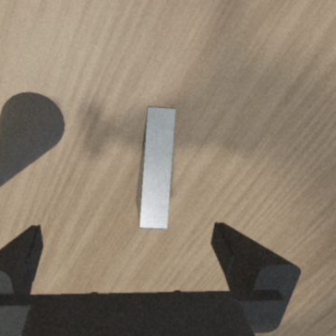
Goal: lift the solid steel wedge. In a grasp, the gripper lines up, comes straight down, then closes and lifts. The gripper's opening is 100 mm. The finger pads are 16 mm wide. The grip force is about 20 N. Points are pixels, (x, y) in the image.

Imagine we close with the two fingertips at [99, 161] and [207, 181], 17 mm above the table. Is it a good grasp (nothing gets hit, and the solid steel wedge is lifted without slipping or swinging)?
Yes
